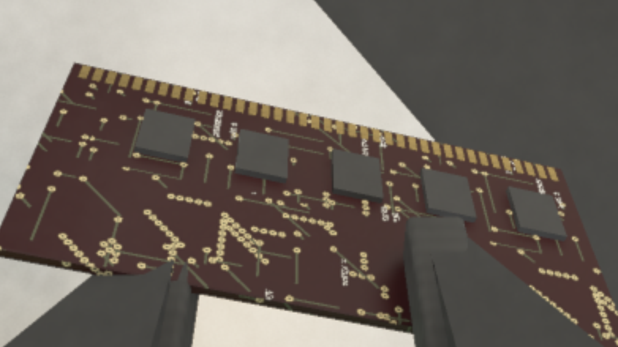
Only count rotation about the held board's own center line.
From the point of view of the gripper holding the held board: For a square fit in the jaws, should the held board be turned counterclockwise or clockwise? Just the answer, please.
counterclockwise
